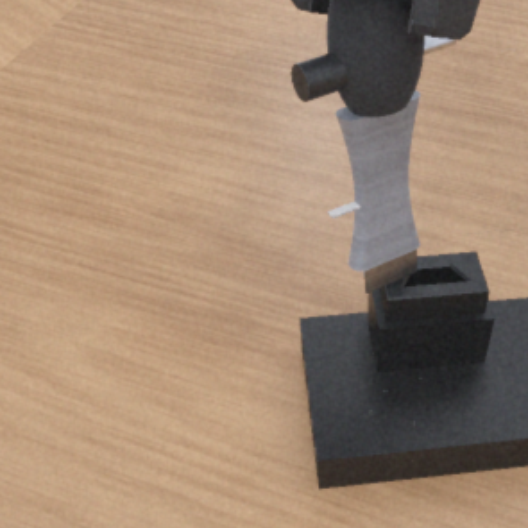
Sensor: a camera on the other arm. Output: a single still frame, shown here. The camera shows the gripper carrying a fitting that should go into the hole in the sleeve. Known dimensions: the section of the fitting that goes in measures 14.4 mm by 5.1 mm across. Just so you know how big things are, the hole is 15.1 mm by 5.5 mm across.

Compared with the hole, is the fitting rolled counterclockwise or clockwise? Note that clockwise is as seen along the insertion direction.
Counterclockwise
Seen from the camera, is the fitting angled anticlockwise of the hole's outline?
Yes
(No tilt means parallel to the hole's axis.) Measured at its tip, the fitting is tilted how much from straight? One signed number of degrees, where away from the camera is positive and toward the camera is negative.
-7.6°
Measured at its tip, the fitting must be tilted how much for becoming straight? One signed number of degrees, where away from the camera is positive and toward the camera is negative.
+7.6°
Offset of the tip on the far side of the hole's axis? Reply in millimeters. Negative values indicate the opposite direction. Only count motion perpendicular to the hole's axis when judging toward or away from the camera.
-4.2
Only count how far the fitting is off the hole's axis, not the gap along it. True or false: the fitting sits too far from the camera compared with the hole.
False
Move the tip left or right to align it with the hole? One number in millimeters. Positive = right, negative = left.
11.2
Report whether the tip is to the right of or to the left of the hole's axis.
Left
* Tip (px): (385,278)
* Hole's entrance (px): (433,274)
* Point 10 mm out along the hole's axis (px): (437,241)
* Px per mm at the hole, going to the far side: 2.9
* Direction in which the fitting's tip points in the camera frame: [0.06, 0.67, 0.74]
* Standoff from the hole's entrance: 1.4 mm
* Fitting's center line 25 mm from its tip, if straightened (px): (390,188)
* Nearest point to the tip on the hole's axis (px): (434,269)
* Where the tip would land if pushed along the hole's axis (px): (385,282)
